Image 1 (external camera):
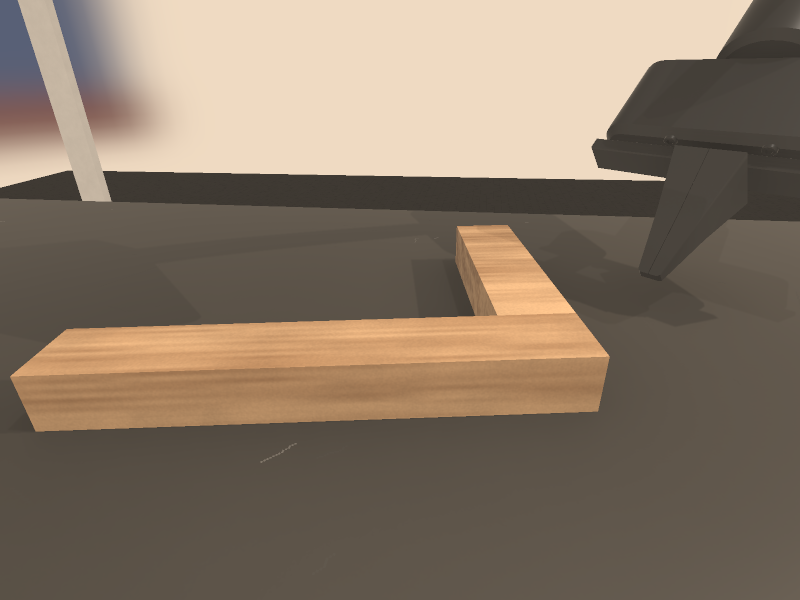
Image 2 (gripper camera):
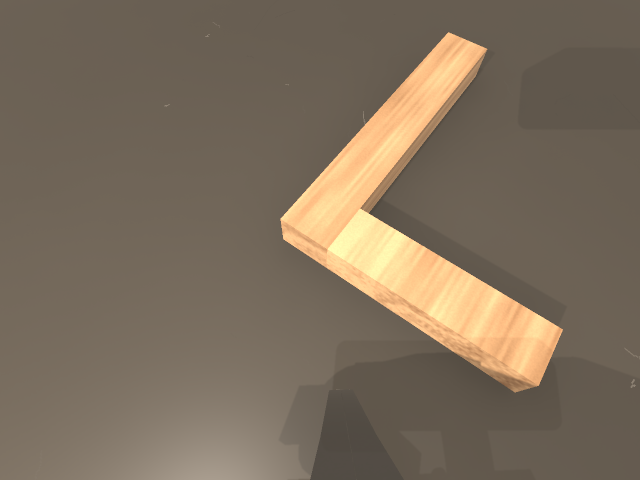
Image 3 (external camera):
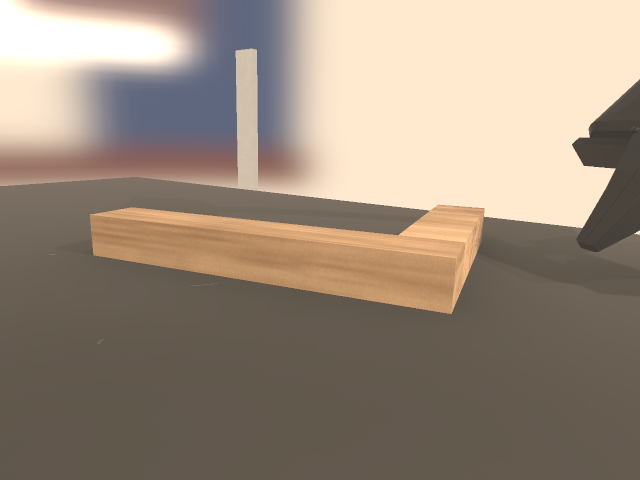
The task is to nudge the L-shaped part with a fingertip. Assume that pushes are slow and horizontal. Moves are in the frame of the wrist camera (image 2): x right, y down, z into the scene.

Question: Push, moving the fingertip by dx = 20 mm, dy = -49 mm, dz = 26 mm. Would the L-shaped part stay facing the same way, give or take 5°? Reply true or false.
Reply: true
